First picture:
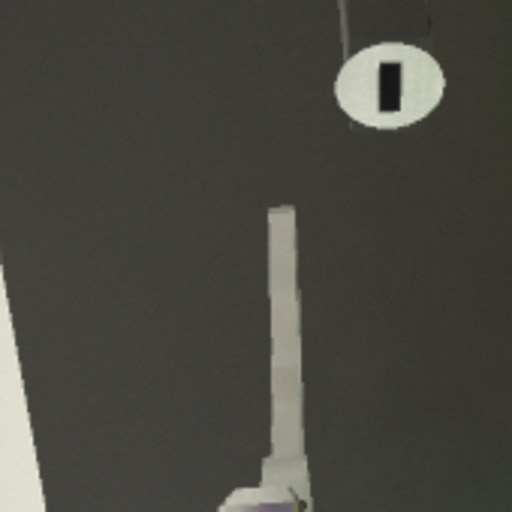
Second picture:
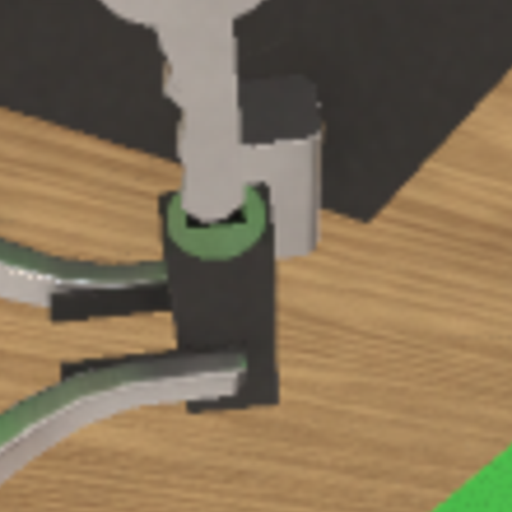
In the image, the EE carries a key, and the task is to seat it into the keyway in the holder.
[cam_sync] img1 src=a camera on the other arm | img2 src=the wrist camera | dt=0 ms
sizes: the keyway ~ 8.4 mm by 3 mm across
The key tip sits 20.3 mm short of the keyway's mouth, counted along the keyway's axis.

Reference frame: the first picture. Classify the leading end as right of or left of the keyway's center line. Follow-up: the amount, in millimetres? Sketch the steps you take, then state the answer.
Leading end at (283, 213), keyway at (390, 87)
Gap along the axis ≈ 20.3 mm
Pushed straight in, it lands at (277, 87)
Its miss has a component of 112.0 px left
Scale that way ≈ 7.79 px/mm
Offset = 112.0 / 7.79 = 14.4 mm
Answer: 14.4 mm left

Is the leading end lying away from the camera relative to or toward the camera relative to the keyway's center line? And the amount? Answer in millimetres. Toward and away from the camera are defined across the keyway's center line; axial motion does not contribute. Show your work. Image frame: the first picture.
The first picture: leading end at (283, 213), keyway at (390, 87)
The second picture: leading end at (212, 211), keyway at (216, 217)
Let g be the gap along the axis, d the offset away from the first picture's camera, and s the offset to the right in the first picture
s ≈ -14.4 mm
In the first picture it looks 12.4 mm out along the axis: 0.69 g + 0.72 d + 0.06 s = 12.4
In the second picture it looks -0.4 mm across the axis (right is positive): 1.0 d - 0.04 s = -0.4
Solving: g = 20.2 mm, d = -1.0 mm
Answer: 1.0 mm toward

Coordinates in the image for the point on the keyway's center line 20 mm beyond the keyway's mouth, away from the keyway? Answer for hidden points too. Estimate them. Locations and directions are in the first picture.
(404, 209)

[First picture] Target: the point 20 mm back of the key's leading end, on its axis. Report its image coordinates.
(286, 360)

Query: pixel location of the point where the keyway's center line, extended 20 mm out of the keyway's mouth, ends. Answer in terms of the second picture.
(207, 119)

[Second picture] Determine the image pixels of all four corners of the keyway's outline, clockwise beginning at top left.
(185, 211), (244, 205), (246, 223), (187, 229)

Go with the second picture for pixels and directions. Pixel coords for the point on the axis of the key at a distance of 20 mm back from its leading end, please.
(200, 98)

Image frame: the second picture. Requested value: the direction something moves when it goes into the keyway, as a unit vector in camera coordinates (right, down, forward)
[0.04, 0.36, 0.93]

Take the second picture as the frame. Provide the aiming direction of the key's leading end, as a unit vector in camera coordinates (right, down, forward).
[0.05, 0.35, 0.94]

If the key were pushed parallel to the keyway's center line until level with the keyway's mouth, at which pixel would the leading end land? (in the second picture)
(220, 304)
